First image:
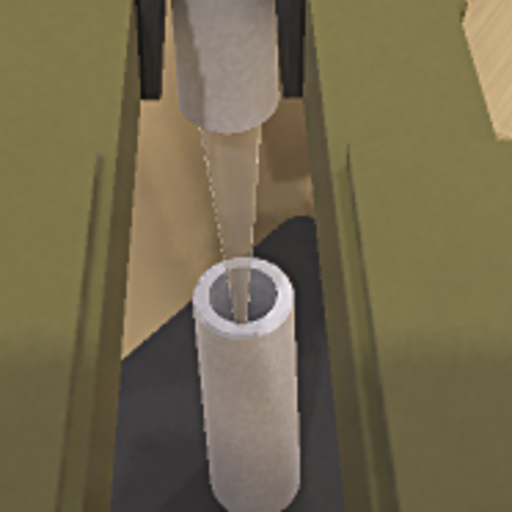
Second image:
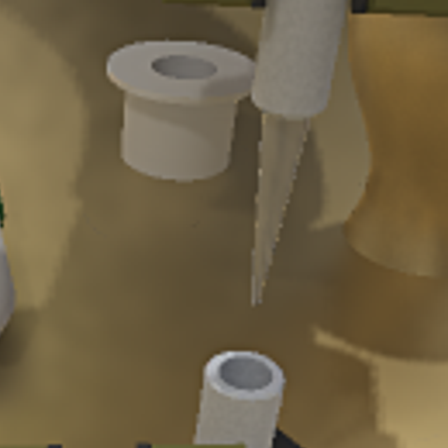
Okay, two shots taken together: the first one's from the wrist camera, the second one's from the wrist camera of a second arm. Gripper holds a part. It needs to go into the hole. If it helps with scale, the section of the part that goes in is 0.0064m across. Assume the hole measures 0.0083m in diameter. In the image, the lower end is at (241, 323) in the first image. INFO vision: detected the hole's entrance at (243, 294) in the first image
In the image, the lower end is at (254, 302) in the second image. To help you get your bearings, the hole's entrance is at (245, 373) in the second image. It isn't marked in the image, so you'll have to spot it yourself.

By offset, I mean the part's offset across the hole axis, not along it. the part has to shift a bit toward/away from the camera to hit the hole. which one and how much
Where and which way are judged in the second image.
toward, 9 mm
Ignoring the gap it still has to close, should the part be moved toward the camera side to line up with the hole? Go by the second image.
Yes
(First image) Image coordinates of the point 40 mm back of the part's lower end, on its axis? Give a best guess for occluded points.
(224, 27)
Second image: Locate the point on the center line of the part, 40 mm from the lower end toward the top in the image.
(300, 33)
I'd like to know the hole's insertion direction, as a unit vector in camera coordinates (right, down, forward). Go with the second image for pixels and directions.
[-0.05, 0.75, 0.66]
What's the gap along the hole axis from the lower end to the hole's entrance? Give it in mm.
6 mm
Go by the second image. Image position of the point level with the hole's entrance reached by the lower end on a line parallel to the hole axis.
(248, 337)
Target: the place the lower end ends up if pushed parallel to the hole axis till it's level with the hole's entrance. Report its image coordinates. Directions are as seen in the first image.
(243, 362)
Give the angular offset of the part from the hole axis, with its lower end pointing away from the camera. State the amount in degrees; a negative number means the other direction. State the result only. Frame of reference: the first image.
-0.6
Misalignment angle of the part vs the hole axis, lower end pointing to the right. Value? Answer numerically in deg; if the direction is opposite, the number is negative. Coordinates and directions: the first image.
-0.6
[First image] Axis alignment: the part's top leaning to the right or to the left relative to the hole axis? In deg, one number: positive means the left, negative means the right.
-0.6
